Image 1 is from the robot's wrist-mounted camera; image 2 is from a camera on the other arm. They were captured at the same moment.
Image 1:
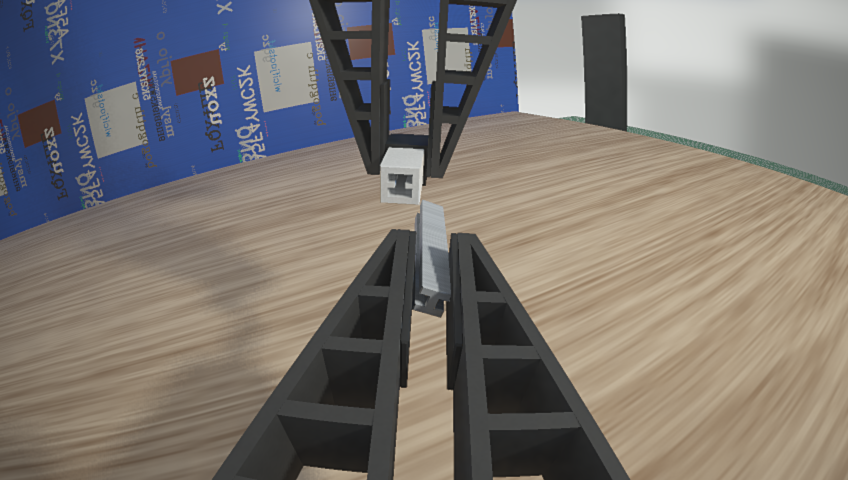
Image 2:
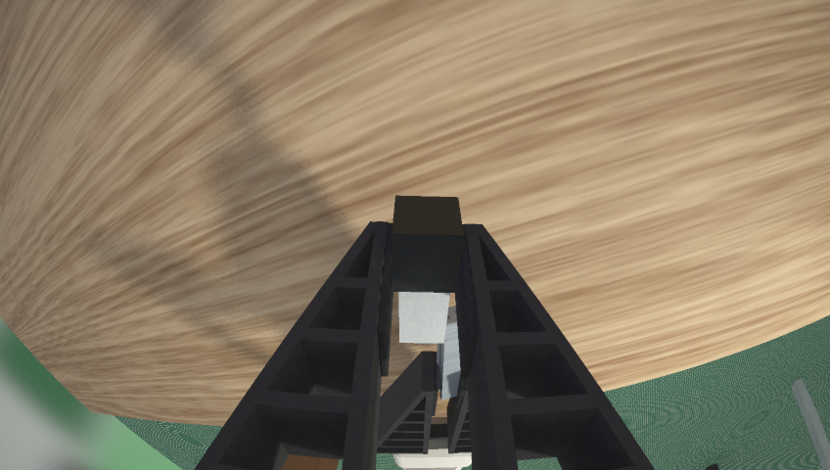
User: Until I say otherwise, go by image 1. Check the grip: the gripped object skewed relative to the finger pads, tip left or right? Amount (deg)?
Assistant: 1.2° left

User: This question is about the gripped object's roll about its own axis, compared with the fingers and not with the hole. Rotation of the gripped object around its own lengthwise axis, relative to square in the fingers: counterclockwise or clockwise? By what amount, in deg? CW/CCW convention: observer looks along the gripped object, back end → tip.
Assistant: 17.1° clockwise

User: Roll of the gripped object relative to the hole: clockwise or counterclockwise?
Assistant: Clockwise

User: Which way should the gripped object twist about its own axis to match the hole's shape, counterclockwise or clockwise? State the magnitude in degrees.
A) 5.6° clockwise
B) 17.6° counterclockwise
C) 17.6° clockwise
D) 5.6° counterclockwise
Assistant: B

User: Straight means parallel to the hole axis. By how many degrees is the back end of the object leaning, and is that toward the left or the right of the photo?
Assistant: 2.7°, toward the right.

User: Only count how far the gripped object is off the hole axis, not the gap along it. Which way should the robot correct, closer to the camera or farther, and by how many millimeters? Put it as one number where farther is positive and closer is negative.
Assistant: -7 mm

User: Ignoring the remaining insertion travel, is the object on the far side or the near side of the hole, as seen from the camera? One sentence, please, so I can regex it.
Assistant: It is on the far side.
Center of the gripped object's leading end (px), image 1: (428, 212)
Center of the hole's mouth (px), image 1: (399, 185)
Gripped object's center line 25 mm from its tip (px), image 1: (430, 247)
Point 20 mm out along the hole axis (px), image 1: (393, 208)
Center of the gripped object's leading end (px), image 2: (452, 314)
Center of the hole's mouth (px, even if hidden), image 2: (421, 326)
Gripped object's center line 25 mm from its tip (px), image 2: (449, 356)
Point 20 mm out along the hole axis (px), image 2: (419, 362)
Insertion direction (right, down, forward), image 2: [0.02, -0.79, -0.61]
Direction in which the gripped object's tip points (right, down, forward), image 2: [-0.02, -0.79, -0.61]
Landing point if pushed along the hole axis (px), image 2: (452, 308)
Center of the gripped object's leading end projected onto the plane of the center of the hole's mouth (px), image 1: (429, 208)
